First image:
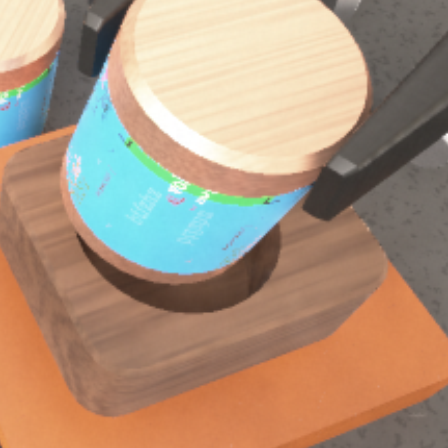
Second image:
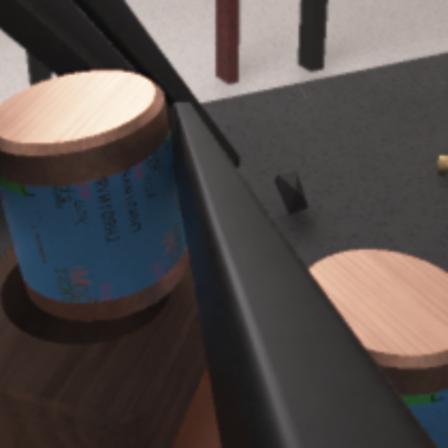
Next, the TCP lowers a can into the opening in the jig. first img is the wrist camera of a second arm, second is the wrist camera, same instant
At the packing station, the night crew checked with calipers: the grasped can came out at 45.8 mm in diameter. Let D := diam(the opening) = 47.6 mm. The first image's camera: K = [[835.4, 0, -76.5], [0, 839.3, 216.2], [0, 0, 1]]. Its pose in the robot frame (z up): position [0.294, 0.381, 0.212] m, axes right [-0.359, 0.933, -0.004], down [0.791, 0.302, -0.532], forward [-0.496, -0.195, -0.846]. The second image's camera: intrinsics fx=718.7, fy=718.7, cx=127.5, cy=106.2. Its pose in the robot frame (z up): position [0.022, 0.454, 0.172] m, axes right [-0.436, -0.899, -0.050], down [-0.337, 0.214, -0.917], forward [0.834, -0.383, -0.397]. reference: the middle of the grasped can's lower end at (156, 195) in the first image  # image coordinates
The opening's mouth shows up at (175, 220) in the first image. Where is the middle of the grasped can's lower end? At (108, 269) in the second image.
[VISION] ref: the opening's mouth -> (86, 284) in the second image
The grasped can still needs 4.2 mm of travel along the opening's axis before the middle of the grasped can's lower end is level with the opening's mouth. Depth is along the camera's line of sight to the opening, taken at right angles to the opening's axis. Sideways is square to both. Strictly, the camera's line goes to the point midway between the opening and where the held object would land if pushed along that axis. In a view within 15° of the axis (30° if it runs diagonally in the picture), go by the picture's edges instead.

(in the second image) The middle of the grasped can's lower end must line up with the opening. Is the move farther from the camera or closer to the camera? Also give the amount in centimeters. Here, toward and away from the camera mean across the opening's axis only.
closer, 0.02 cm
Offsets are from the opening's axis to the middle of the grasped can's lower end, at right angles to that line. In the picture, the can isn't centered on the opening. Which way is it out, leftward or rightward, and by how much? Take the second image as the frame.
Rightward, 6.4 mm
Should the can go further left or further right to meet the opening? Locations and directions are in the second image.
left
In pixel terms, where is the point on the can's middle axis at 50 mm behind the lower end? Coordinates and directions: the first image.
(248, 58)
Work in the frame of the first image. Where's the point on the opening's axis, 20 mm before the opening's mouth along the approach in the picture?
(199, 170)
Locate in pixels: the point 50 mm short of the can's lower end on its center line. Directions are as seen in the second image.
(72, 106)
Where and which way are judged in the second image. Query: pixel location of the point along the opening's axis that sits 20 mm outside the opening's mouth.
(81, 223)
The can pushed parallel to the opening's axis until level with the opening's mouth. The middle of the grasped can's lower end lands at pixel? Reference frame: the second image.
(109, 282)
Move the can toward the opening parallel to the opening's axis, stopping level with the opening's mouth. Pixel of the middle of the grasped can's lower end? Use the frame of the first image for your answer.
(152, 205)
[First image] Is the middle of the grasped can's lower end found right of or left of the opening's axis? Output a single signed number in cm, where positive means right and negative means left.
-0.63
